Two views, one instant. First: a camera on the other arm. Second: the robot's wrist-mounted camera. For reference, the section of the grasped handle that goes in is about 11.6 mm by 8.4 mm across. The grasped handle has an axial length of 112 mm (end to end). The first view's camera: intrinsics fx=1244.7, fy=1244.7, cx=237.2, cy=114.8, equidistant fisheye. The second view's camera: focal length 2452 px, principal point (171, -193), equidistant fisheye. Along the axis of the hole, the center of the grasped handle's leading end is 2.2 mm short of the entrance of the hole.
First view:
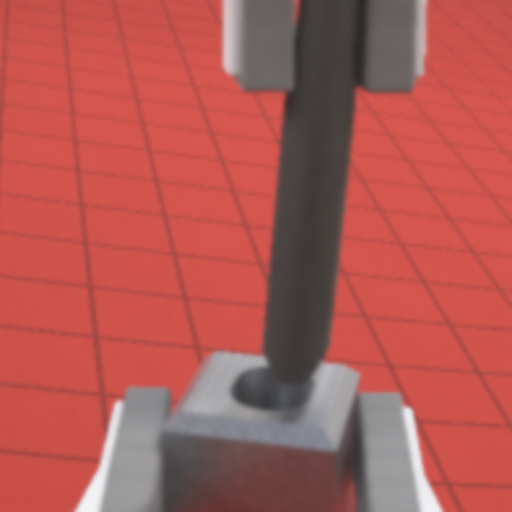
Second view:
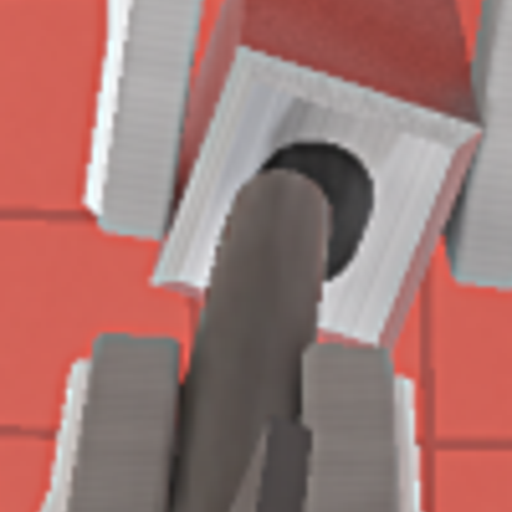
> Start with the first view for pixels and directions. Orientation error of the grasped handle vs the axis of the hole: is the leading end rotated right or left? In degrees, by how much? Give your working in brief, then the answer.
Leading end at (293, 373)
30 mm back along its center line: (315, 152)
If it were straight, that would be at (303, 150)
The difference has a component of 12.5 px right
At about 8.17 px/mm, that's 12.5 / 8.17 = 1.5 mm
Its back end leans asin(1.5 / 30) = 3° that way, so its leading end points left
So: Left, 3 deg

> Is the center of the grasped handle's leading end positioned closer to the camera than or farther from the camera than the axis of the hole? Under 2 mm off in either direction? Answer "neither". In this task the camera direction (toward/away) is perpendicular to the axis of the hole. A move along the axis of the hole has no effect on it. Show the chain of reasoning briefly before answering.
The first view: leading end at (293, 373), hole at (272, 387)
The second view: leading end at (276, 218), hole at (306, 215)
Let g be the gap along the axis, d the offset away from the first view's camera, and s the offset to the right in the first view
s ≈ 2.6 mm
In the first view it looks 1.9 mm out along the axis: 0.9 g + 0.43 d = 1.9
In the second view it looks 0.3 mm out along the axis: 0.36 g + 0.92 d - 0.17 s = 0.3
Solving: g = 2.1 mm, d = 0.0 mm
So: neither

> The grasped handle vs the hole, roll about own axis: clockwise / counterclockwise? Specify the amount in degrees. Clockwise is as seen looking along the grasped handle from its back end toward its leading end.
Clockwise, 1 deg

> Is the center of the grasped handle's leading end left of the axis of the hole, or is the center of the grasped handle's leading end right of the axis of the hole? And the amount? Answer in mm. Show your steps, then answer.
Leading end at (293, 373), hole at (272, 387)
Gap along the axis ≈ 2.2 mm
Pushed straight in, it lands at (292, 388)
Its miss has a component of 19.9 px right
Scale that way ≈ 7.66 px/mm
Offset = 19.9 / 7.66 = 2.6 mm
So: Right, 2.6 mm

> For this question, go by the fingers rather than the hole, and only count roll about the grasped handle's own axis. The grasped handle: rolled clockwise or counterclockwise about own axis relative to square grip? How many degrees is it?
Clockwise, 18 deg

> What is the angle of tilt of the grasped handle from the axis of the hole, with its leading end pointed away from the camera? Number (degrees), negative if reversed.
1
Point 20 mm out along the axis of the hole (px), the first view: (278, 243)
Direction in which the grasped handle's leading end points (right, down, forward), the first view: [-0.08, 0.97, 0.25]
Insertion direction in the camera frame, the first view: [-0.03, 0.97, 0.23]
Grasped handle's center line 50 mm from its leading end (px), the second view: (230, 471)
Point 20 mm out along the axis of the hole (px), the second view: (305, 307)
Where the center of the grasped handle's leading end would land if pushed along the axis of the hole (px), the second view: (276, 208)

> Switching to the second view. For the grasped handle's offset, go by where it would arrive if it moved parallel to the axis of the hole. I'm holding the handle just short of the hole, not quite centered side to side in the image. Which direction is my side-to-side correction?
Rightward.

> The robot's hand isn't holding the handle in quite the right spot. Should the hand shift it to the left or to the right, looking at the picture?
It should shift it to the right.
